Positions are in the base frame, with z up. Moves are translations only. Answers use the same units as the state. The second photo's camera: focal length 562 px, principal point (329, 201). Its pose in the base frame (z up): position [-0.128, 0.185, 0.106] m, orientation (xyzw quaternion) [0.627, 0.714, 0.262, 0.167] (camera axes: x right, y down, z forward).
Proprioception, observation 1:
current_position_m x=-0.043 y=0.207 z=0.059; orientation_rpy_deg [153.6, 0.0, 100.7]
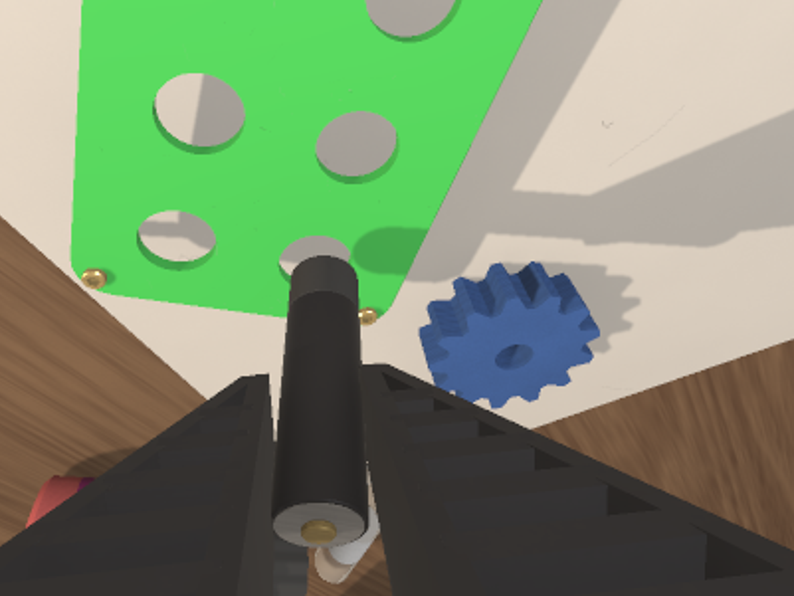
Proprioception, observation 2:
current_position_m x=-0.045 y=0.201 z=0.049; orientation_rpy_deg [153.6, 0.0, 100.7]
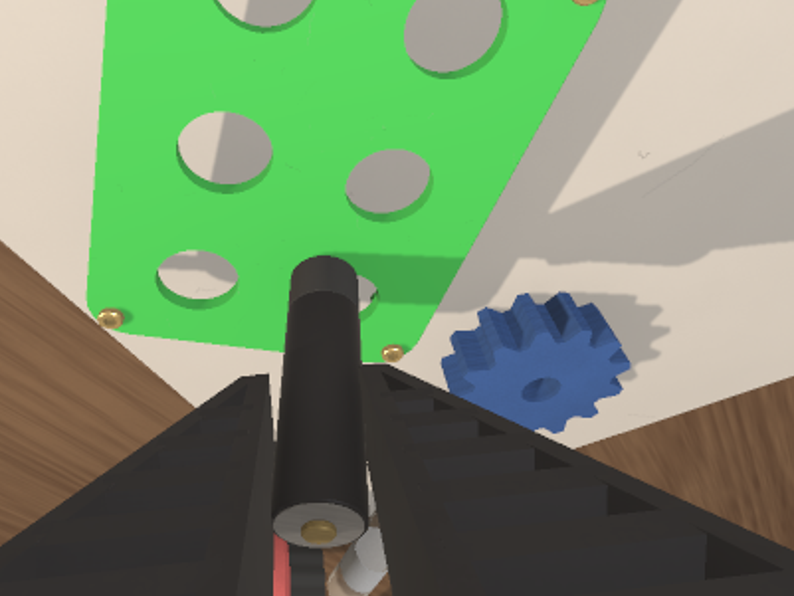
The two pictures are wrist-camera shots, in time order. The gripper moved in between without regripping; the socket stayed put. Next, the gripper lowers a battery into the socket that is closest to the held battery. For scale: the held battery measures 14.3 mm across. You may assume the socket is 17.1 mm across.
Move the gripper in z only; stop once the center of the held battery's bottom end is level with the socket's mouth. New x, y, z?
x=-0.045 y=0.201 z=0.048

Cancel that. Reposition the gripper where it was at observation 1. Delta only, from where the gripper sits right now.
x=0.002 y=0.006 z=0.010
